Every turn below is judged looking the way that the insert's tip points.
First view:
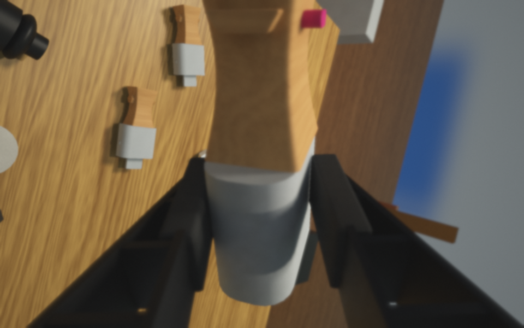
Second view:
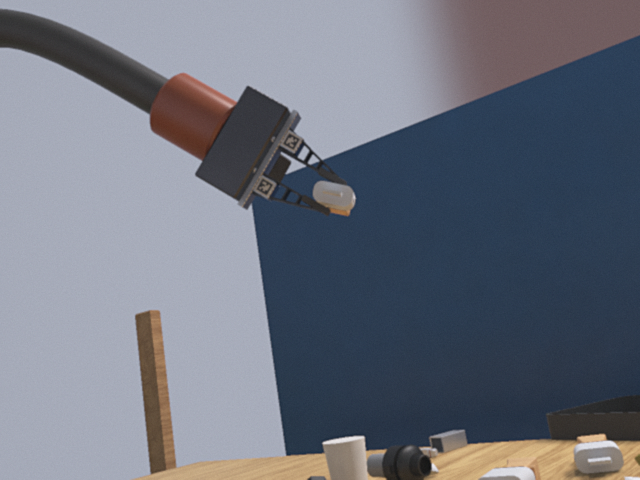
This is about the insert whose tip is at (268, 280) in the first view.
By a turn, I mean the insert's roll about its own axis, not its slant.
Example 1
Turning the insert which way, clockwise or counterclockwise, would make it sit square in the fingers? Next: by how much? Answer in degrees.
Counterclockwise, 17.8°
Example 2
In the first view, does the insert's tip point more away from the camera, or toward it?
Away
